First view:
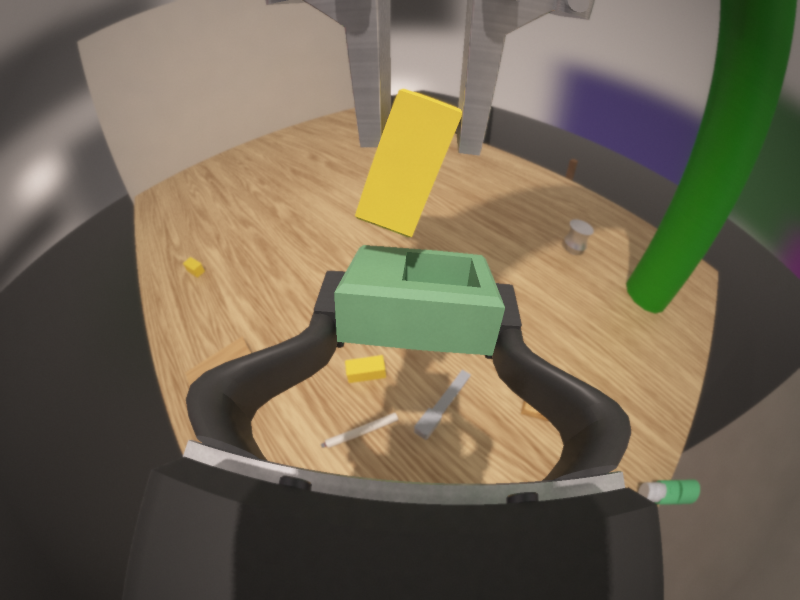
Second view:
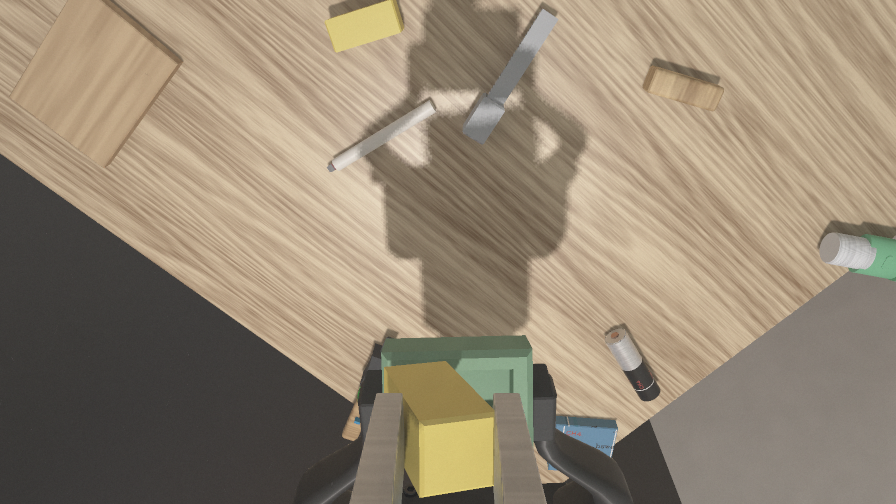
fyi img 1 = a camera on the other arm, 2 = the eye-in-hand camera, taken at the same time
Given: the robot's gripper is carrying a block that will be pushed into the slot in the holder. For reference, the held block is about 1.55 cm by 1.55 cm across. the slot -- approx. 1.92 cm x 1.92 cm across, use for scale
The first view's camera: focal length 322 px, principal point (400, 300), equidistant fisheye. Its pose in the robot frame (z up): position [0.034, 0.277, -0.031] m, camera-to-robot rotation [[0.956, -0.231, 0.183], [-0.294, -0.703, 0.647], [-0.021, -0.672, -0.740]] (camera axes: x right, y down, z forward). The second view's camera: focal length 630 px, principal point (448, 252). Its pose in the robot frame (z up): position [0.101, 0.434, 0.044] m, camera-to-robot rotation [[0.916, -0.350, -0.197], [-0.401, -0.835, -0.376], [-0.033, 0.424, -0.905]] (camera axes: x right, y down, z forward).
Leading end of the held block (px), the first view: (386, 220)
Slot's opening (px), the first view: (440, 267)
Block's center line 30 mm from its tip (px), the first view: (425, 117)
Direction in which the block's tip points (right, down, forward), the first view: [-0.34, 0.79, 0.51]
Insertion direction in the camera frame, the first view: [-0.06, 0.87, 0.50]
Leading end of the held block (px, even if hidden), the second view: (414, 393)
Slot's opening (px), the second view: (477, 405)
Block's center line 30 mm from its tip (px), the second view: (451, 445)
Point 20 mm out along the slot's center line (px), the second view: (481, 436)
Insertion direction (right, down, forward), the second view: [-0.01, -0.12, 0.99]
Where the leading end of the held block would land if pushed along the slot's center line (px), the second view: (416, 380)
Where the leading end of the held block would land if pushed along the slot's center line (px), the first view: (385, 253)
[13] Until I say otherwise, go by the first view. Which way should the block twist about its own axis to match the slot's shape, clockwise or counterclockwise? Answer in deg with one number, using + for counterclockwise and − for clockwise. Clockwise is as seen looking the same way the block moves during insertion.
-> 1
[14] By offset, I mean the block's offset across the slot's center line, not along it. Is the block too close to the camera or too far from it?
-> Too far
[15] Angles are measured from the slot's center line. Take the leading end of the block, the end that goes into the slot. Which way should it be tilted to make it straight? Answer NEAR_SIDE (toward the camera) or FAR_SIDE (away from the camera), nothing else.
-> NEAR_SIDE
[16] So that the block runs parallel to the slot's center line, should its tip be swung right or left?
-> Right
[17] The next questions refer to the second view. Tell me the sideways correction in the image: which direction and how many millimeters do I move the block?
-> Right, 15.8 mm
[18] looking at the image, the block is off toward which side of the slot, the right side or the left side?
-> the left side
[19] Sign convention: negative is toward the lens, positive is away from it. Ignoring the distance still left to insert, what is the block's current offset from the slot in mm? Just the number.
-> -7.1
